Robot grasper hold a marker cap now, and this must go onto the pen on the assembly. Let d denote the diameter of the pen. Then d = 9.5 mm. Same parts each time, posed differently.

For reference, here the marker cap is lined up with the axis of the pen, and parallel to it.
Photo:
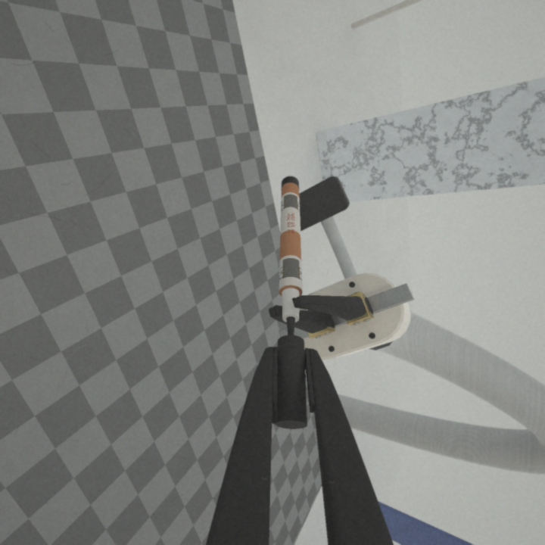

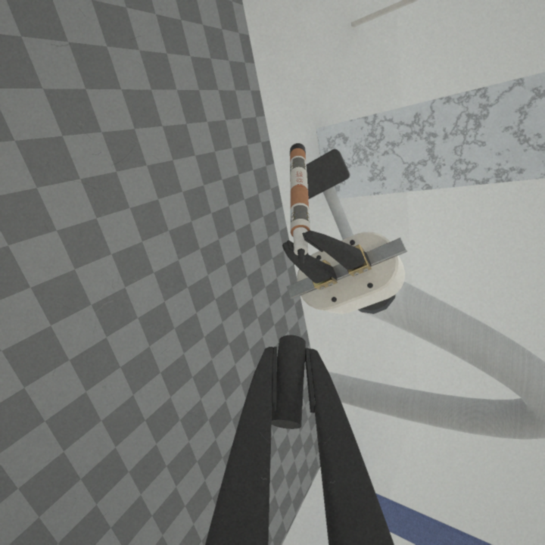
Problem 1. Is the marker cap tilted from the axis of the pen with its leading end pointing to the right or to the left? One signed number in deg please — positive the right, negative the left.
5
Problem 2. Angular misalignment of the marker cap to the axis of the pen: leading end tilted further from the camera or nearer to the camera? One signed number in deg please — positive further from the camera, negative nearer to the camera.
0
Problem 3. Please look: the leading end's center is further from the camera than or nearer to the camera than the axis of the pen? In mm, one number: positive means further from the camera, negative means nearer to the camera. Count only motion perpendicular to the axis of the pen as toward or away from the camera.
-1.1
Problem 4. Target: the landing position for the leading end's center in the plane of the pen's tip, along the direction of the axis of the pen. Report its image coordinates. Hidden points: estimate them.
(291, 263)

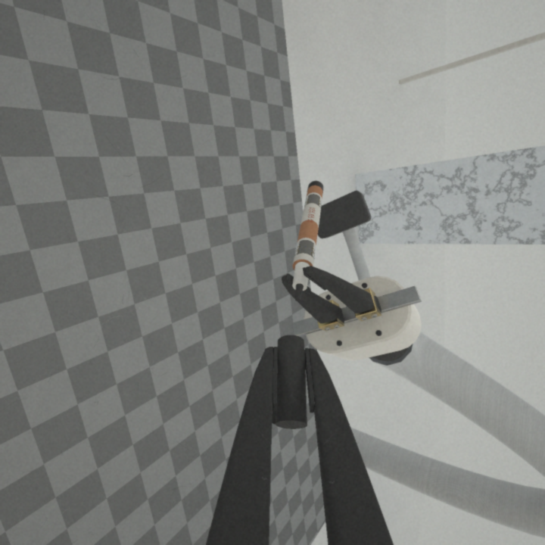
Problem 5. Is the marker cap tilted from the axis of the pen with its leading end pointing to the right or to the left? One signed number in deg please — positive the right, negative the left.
-9
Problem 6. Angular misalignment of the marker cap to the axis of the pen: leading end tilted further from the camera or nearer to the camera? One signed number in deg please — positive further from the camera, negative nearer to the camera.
-6
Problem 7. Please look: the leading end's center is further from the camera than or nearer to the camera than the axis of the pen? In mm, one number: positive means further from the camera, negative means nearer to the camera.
-3.6
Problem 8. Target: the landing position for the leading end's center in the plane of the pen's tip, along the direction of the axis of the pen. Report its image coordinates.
(298, 295)

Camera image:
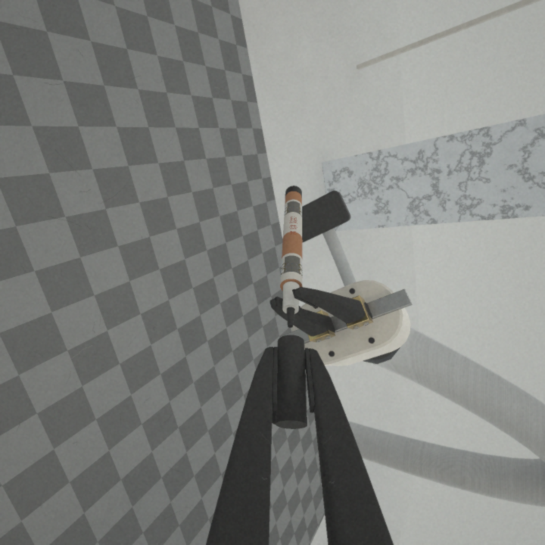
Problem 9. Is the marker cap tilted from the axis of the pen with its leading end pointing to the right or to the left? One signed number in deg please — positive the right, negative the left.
-1
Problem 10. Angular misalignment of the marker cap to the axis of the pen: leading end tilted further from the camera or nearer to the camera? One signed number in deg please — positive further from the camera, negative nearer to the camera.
-5
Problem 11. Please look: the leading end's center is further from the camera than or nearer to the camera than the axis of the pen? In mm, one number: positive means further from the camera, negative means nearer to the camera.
-2.0
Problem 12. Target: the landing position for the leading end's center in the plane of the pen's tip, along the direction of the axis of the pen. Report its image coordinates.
(291, 323)

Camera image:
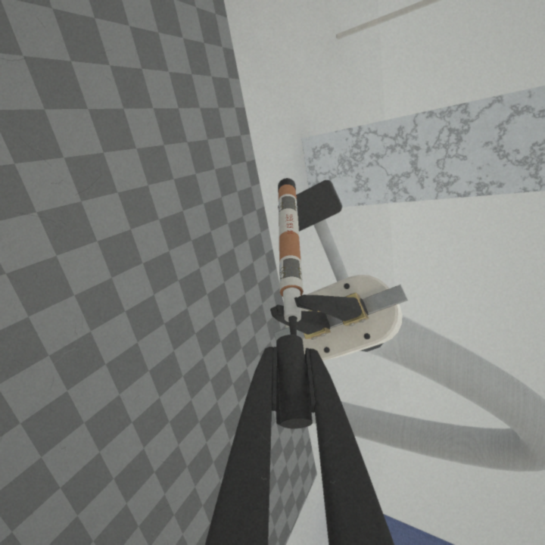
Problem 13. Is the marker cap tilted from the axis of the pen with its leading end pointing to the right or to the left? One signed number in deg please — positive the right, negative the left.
-3
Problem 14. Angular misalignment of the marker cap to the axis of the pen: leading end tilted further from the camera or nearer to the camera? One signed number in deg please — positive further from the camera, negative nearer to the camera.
1
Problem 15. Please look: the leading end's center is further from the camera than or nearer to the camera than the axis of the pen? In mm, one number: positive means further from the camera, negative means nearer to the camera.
0.0
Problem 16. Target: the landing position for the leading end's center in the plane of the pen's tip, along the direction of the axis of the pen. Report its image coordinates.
(289, 336)

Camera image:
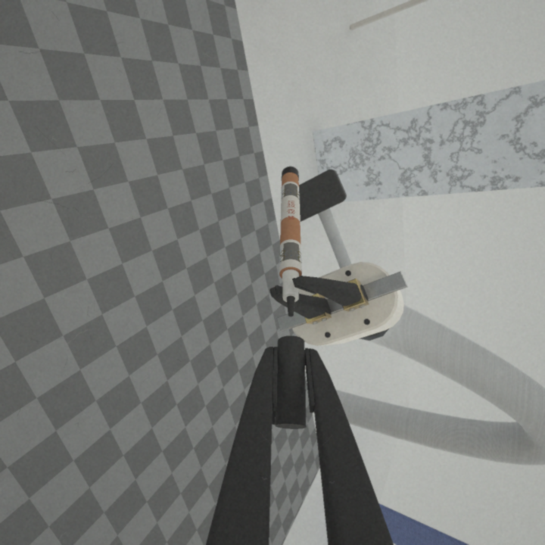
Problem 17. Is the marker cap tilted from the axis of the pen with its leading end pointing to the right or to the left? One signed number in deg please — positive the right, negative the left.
1
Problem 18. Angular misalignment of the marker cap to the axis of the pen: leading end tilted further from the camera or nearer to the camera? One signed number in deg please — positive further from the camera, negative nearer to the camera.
-5
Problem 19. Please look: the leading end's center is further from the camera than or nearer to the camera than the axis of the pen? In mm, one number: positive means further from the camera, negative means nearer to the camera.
-0.6
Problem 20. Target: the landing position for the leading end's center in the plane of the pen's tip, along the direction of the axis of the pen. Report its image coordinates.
(290, 314)

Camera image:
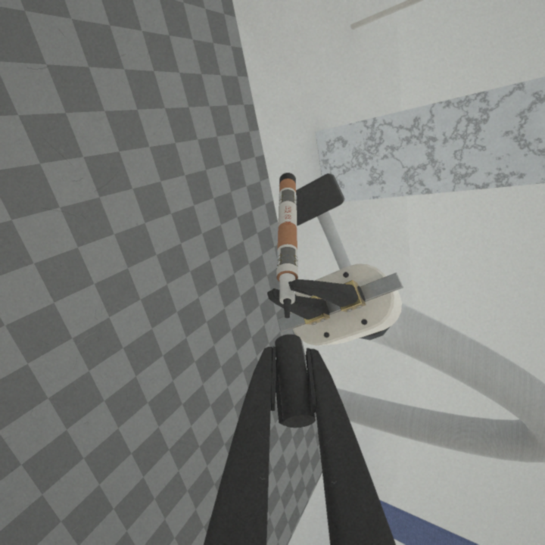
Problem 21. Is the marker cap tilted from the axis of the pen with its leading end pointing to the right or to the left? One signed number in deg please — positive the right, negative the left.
-7
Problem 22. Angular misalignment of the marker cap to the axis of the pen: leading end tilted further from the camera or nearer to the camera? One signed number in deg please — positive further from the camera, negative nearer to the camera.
6
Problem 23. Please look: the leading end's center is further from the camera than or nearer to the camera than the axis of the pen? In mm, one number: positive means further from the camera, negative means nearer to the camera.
-7.6
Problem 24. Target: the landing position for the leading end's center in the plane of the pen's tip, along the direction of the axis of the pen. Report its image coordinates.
(288, 309)

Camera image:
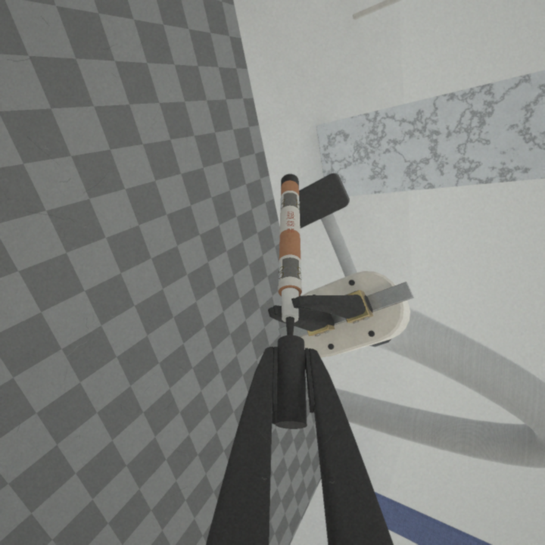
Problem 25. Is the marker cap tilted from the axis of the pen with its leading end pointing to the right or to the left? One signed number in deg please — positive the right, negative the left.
0
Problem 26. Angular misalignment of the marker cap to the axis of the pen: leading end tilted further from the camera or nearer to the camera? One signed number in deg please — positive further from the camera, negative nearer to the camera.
0
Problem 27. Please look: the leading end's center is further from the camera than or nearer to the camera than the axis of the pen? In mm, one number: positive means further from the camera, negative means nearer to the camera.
-0.5
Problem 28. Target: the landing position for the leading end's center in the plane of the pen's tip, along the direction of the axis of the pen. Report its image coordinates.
(290, 337)
